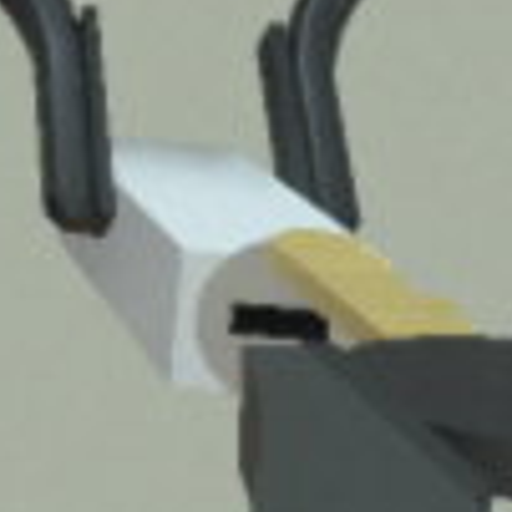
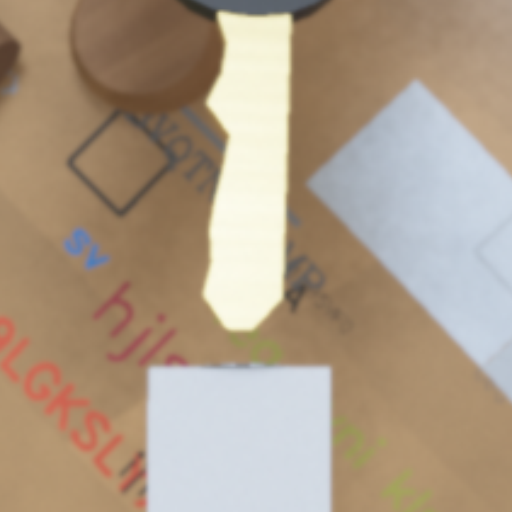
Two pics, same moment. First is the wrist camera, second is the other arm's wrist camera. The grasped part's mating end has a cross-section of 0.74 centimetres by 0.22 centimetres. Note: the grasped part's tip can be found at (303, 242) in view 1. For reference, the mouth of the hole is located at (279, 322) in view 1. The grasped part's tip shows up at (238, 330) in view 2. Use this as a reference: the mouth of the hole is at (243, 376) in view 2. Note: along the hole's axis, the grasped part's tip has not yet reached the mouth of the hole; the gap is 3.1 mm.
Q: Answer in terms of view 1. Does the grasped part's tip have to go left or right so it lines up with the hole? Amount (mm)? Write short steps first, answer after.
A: Leading end at (303, 242), hole at (279, 322)
Gap along the axis ≈ 3.1 mm
Pushed straight in, it lands at (291, 232)
Its miss has a component of 10.1 px right
Scale that way ≈ 12.73 px/mm
Offset = 10.1 / 12.73 = 0.8 mm
Answer: left, 0.8 mm

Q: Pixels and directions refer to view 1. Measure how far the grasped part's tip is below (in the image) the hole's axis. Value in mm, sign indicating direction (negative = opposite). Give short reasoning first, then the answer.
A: Leading end at (303, 242), hole at (279, 322)
Gap along the axis ≈ 3.1 mm
Pushed straight in, it lands at (291, 232)
Its miss has a component of 90.1 px toward the top of the picture
Scale that way ≈ 12.54 px/mm
Offset = 90.1 / 12.54 = 7.2 mm
Answer: -7.2

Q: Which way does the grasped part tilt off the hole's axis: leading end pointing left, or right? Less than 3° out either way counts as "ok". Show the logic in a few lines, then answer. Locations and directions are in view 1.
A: Leading end at (303, 242)
30 mm back along its center line: (451, 357)
If it were straight, that would be at (464, 370)
The difference has a component of 12.9 px left
At about 16.39 px/mm, that's 12.9 / 16.39 = 0.8 mm
Its rear end leans asin(0.8 / 30) = 2° that way, so its leading end points right
Answer: ok

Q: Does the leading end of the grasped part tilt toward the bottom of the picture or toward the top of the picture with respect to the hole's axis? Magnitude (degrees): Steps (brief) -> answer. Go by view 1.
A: Leading end at (303, 242)
30 mm back along its center line: (451, 357)
If it were straight, that would be at (464, 370)
The difference has a component of 12.6 px toward the top of the picture
At about 16.1 px/mm, that's 12.6 / 16.1 = 0.8 mm
Its rear end leans asin(0.8 / 30) = 2° that way, so its leading end points toward the bottom of the picture
Answer: down, 2°
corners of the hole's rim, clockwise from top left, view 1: (231, 301), (331, 309), (328, 343), (228, 334)
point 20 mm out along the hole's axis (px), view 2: (244, 179)
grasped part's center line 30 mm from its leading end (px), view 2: (249, 28)
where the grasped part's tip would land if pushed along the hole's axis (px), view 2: (238, 363)
